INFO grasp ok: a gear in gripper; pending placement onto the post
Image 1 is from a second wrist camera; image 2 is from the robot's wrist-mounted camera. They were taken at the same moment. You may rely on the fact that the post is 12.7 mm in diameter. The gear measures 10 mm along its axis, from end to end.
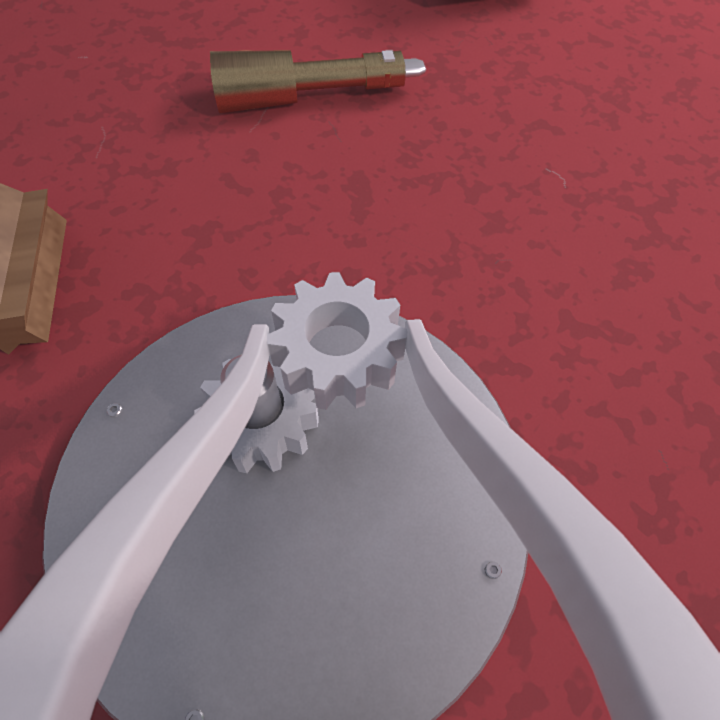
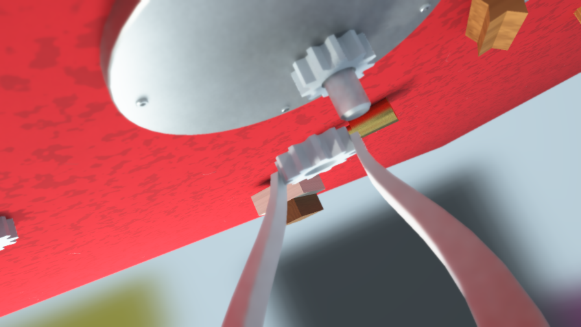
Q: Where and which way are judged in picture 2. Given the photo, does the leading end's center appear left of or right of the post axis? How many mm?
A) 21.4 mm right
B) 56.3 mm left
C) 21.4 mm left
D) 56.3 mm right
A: C
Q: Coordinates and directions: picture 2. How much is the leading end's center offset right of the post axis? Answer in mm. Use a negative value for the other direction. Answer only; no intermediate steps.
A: -21.4
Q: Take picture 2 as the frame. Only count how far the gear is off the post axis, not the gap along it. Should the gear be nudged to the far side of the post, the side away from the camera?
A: No
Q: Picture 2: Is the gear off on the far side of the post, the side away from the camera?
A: Yes
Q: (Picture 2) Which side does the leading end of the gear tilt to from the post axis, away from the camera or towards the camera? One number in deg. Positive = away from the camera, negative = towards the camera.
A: 0
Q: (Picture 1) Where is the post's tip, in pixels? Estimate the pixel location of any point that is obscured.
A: (246, 373)
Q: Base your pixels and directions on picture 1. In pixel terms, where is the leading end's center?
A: (338, 350)
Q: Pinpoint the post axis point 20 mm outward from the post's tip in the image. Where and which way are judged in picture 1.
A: (230, 326)
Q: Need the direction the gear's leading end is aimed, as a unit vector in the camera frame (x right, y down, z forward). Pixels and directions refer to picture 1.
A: [-0.03, 0.50, 0.87]
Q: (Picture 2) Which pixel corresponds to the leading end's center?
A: (310, 145)
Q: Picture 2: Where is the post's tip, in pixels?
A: (357, 114)
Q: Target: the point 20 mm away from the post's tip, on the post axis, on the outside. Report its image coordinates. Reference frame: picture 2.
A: (381, 162)
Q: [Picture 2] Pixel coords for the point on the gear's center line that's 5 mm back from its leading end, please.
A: (315, 156)
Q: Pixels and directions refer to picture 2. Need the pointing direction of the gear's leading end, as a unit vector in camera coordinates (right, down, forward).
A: [-0.41, -0.89, 0.20]
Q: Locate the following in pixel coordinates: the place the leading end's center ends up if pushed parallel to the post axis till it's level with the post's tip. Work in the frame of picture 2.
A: (308, 142)
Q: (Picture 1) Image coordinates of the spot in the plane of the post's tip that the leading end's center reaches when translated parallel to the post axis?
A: (338, 353)
